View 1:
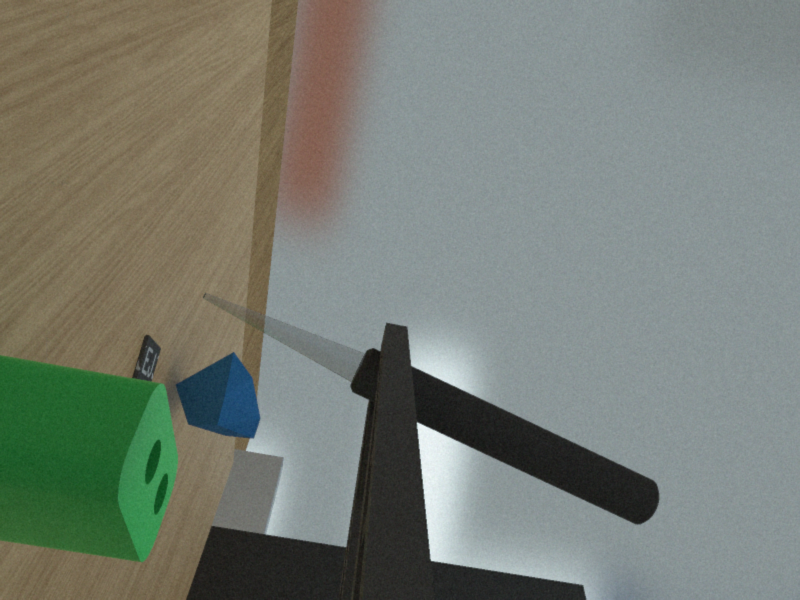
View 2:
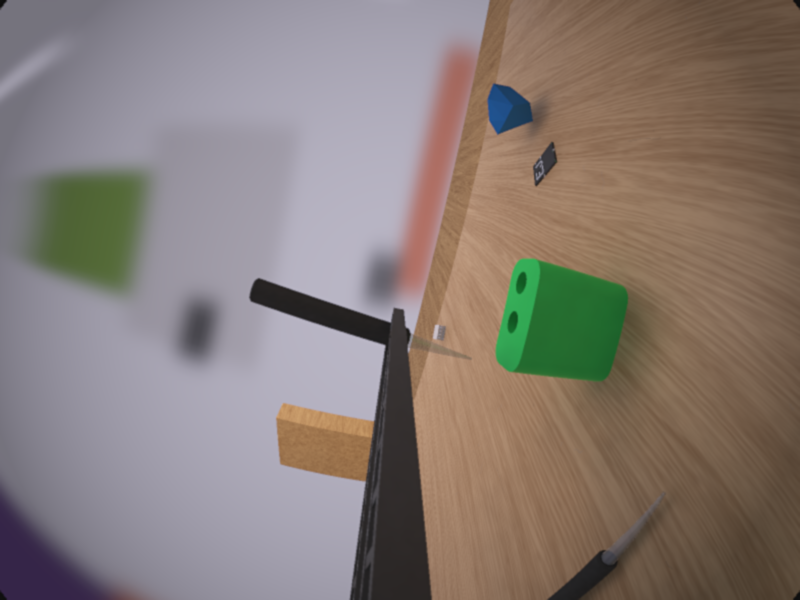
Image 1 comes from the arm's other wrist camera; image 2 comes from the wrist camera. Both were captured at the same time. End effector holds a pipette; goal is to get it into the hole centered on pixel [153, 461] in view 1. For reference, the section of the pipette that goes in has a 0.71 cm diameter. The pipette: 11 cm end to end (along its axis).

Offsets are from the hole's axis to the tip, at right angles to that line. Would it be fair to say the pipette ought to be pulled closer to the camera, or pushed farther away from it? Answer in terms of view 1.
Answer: pushed
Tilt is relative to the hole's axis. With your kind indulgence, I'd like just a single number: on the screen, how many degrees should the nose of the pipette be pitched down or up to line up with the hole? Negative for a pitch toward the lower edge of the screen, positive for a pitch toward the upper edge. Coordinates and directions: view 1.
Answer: -15°
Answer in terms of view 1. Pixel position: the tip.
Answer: [204, 295]
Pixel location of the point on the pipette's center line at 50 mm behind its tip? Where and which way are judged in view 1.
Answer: [411, 392]
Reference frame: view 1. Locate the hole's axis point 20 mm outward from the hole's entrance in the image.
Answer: [244, 477]
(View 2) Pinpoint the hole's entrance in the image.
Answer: [512, 322]
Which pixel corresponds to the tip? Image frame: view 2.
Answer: [471, 358]
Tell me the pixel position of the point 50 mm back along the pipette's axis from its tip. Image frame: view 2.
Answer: [380, 331]
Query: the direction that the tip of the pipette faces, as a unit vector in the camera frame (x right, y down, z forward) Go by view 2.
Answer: [0.90, 0.32, 0.29]
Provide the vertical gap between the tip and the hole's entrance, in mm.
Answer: 4.3 mm
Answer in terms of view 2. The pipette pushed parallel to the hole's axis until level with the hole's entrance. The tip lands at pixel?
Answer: [479, 360]
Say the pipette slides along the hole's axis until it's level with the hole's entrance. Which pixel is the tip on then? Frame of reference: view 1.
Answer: [184, 291]
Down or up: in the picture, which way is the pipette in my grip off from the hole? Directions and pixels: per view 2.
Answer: down
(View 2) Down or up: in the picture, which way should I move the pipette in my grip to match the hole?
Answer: up
